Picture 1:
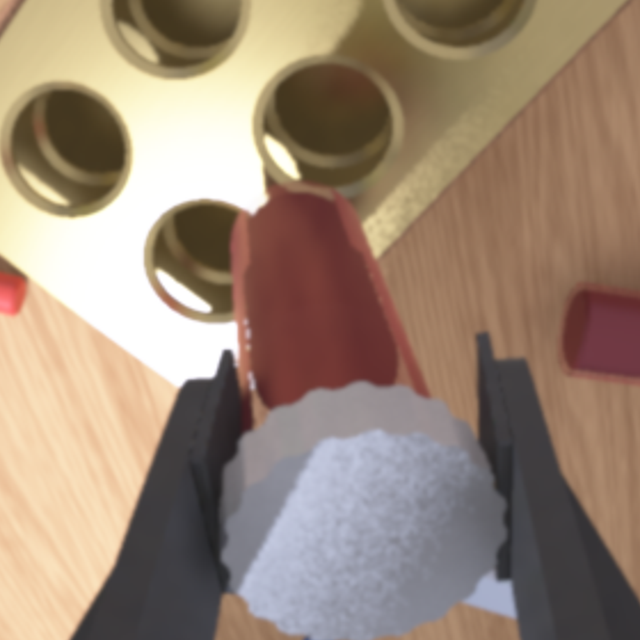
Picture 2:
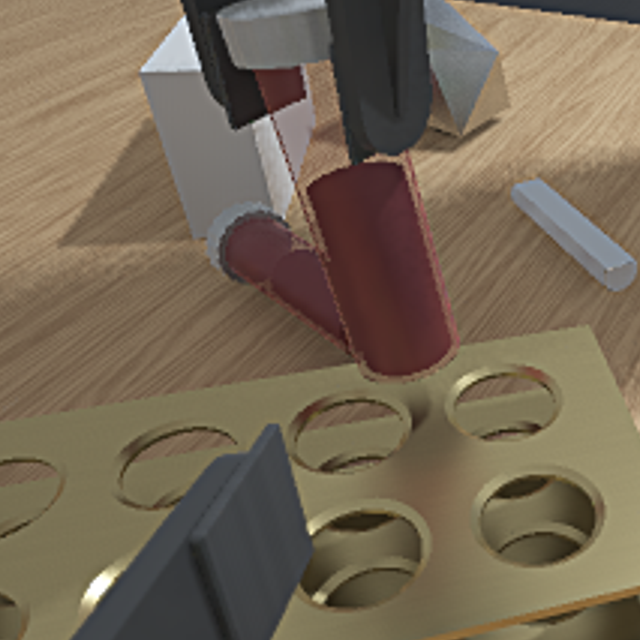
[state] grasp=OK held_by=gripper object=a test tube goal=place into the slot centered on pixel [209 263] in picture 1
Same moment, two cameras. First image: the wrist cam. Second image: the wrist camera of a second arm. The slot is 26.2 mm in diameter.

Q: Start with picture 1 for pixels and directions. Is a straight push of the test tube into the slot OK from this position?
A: Not yet. Swing the test tube's rear end 9° left and 3° farther from the camera, pivoting on its leading end. Move the test tube 15.5 mm left and 16.8 mm farther from the camera. Then push it straight in.
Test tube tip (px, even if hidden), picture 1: (297,241)
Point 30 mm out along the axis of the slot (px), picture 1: (182,332)
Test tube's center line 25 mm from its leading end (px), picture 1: (310,299)
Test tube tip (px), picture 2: (410,356)
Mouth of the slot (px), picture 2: (504,401)
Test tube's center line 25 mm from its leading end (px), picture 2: (383,268)
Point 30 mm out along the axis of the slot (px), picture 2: (496,306)
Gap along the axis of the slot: 13.0 mm
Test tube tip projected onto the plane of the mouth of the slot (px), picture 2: (417,395)
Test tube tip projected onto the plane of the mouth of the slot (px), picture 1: (302,216)
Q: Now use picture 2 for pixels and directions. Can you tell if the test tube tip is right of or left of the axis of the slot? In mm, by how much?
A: 21.9 mm left
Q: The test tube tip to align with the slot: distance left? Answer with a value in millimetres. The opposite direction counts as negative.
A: -21.9
